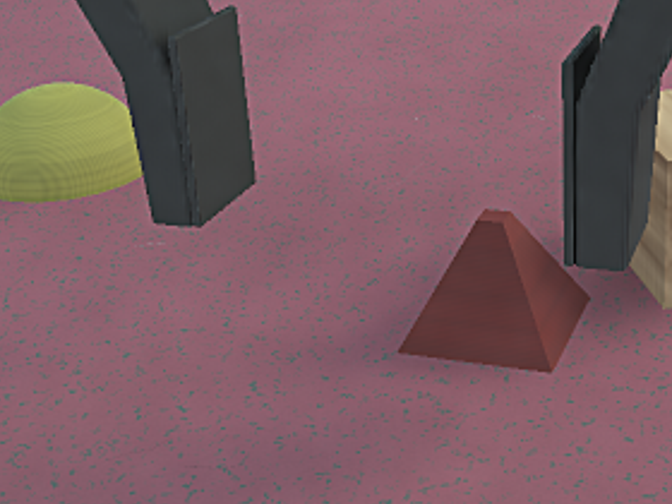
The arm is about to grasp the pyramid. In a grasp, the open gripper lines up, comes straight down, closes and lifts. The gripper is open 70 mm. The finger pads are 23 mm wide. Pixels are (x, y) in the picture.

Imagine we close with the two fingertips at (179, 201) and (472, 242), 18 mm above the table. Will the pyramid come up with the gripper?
No.
